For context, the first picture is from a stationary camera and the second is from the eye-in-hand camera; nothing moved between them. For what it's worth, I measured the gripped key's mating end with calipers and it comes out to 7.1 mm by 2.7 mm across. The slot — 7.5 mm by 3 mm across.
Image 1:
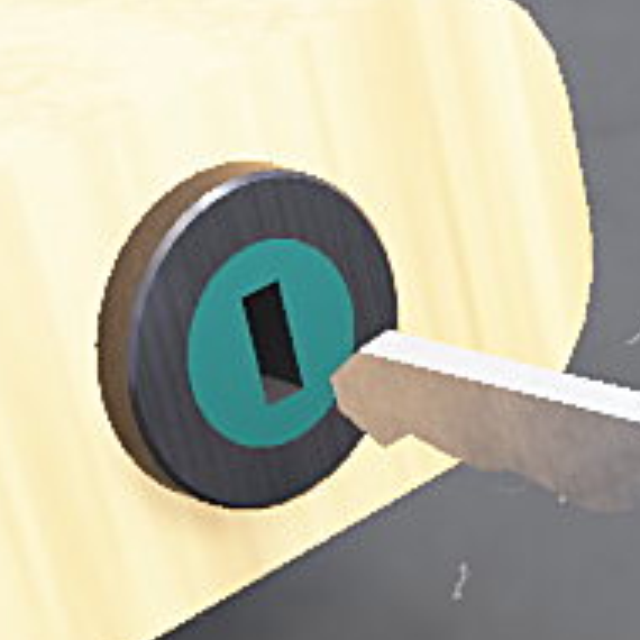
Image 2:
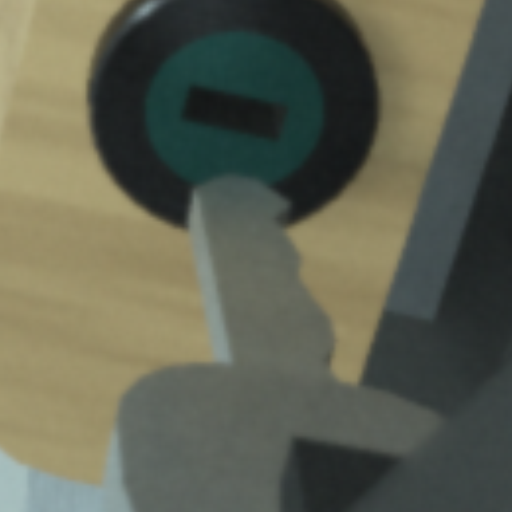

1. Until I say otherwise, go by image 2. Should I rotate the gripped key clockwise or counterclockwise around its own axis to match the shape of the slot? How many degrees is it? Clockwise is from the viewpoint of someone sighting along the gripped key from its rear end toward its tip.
clockwise, 3°

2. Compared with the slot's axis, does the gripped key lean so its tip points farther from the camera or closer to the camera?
farther

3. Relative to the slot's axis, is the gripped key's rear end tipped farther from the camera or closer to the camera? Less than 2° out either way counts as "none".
closer

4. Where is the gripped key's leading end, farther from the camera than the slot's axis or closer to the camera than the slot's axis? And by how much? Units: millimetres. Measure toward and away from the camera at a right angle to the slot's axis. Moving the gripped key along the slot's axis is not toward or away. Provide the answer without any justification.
farther, 1 mm

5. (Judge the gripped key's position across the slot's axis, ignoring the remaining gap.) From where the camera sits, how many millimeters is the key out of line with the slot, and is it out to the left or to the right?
1 mm, to the left

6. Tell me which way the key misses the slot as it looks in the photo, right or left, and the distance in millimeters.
Left, 1 millimeter
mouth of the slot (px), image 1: (272, 343)
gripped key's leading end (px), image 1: (349, 383)
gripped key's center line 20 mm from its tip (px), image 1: (606, 449)
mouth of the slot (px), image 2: (234, 112)
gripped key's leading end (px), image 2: (237, 194)
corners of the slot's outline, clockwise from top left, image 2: (190, 83), (289, 105), (278, 141), (179, 119)
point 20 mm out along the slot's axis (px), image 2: (258, 267)
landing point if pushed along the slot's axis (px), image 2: (228, 130)
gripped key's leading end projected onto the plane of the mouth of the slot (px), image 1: (253, 352)

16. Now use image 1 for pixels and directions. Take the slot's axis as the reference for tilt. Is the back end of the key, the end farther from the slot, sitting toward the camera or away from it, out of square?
Away from it

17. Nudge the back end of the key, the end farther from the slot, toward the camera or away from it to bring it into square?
Toward the camera
